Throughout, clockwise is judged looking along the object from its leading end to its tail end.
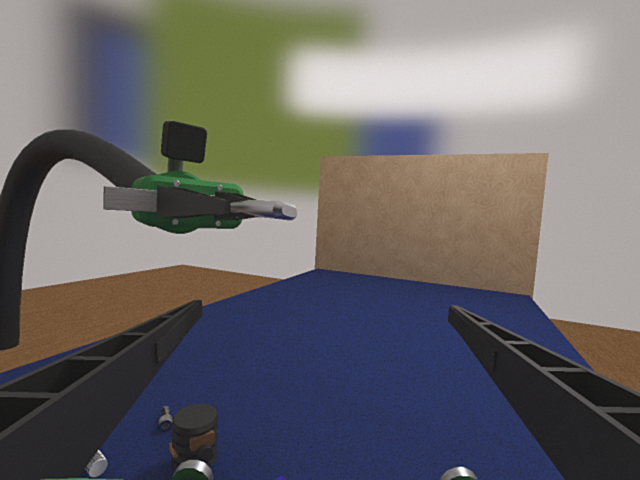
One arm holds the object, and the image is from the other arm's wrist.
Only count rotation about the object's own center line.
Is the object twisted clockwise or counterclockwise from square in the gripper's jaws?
clockwise
